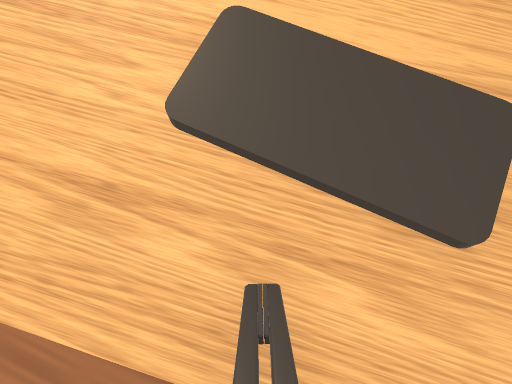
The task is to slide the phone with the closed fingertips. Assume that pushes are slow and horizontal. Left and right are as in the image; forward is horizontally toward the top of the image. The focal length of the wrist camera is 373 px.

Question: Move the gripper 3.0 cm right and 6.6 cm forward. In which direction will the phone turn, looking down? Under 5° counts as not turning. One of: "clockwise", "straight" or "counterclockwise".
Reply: straight

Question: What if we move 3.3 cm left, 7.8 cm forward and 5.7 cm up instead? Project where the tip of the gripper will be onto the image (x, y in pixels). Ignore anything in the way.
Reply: (156, 19)

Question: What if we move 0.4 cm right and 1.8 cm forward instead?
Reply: (272, 241)
